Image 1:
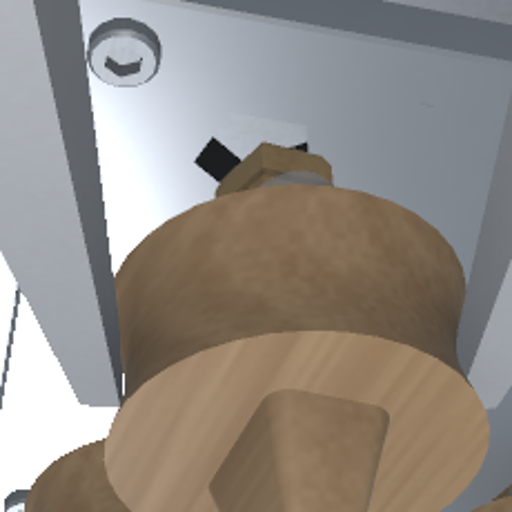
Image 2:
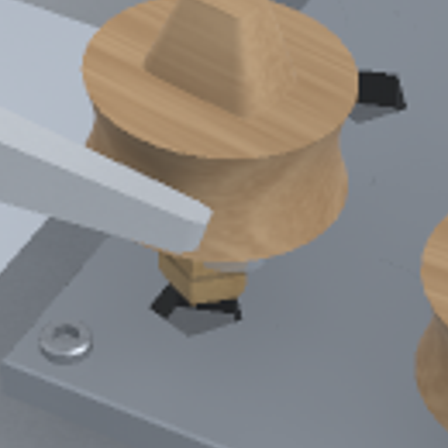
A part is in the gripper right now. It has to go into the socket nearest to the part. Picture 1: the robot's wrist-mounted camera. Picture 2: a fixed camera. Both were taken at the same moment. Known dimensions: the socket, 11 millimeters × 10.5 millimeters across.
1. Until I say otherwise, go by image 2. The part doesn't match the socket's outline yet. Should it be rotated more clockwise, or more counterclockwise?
It should be rotated more counterclockwise.
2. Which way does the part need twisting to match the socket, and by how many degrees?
Counterclockwise, 9°
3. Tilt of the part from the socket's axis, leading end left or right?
Left
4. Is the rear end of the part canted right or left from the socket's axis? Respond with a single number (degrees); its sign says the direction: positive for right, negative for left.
3
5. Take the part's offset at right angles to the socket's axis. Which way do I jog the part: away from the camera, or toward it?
toward
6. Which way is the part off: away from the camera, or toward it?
away
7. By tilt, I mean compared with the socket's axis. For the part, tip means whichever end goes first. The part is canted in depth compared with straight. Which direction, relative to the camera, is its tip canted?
Toward the camera
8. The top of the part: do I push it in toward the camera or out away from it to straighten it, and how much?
In toward the camera, 2 degrees
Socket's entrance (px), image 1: (256, 157)
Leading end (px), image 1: (276, 178)
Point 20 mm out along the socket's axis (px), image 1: (256, 323)
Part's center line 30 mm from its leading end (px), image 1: (296, 453)
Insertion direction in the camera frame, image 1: [0.00, -0.77, 0.64]
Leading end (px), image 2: (205, 279)
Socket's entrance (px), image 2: (198, 303)
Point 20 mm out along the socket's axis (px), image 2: (198, 173)
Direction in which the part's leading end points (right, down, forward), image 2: [-0.02, 0.78, 0.63]
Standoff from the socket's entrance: 2.2 mm
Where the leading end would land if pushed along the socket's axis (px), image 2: (205, 294)
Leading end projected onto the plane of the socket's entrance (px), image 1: (276, 160)
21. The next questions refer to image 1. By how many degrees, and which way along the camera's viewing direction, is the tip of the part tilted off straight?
2° toward the camera
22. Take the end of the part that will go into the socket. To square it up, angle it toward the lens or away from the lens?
Away from the lens
